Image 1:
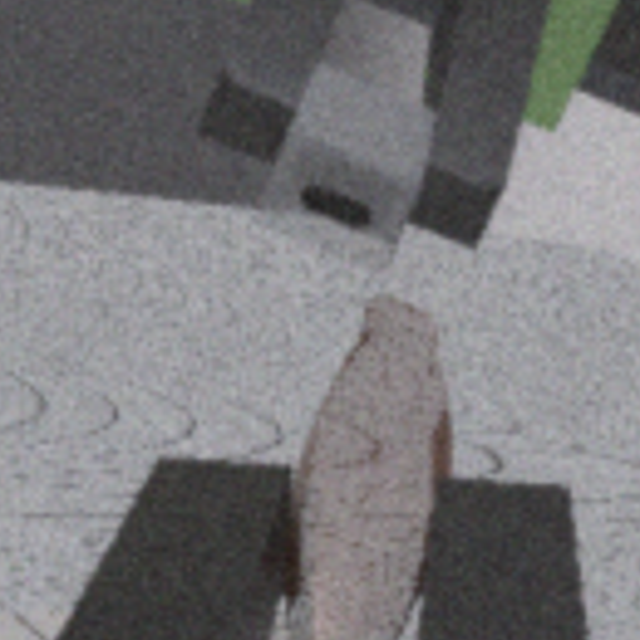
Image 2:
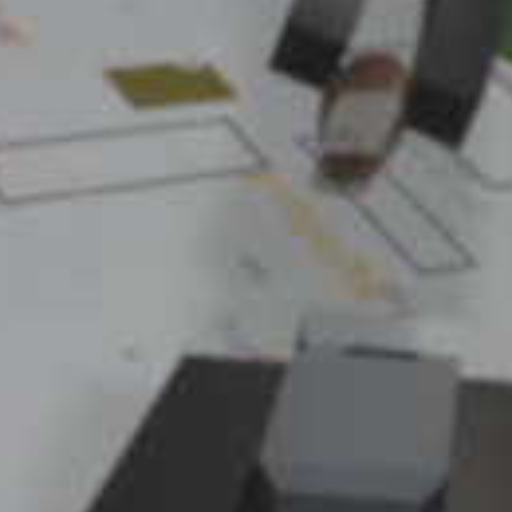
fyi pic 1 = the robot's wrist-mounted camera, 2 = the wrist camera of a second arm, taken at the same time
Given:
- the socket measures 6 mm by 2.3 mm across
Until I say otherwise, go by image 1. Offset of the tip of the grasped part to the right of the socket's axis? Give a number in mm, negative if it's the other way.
7

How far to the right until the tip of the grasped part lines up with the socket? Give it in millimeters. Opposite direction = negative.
-7
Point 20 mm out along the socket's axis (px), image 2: (402, 261)
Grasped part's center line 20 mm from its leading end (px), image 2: (359, 124)
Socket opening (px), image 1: (335, 206)

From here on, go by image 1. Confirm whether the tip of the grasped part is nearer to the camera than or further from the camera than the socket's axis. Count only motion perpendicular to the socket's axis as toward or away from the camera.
Nearer
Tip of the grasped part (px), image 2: (338, 187)
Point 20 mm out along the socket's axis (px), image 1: (307, 296)
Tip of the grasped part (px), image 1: (404, 311)

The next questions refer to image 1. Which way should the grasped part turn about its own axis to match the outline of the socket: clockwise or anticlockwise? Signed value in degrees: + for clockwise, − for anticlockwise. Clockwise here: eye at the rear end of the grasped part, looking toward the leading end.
-1
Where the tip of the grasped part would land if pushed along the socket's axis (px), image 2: (299, 305)
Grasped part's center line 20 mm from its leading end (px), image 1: (379, 442)

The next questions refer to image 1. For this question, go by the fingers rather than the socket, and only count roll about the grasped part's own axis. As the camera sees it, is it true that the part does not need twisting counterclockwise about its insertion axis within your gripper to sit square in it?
No

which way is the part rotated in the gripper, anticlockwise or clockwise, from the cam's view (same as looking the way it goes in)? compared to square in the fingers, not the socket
clockwise
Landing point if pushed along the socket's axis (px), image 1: (427, 192)
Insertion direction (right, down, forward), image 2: [-0.10, 0.44, -0.89]

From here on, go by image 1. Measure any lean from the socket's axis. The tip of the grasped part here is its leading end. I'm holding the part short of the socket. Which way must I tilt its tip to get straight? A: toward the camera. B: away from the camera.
B
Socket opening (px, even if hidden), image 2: (382, 363)
